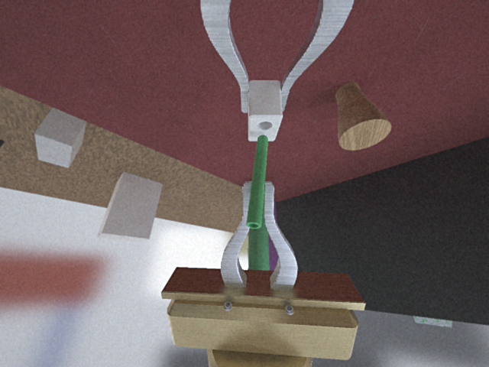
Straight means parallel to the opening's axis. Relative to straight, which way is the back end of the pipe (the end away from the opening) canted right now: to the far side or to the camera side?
Camera side

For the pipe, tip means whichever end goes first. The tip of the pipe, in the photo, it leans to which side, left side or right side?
right

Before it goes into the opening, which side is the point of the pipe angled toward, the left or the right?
It's angled toward the right.

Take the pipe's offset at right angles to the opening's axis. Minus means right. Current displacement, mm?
1.5 mm

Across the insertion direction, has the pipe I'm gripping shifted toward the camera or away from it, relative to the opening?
It has shifted away from the camera.

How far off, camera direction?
7.5 mm too far from the camera.
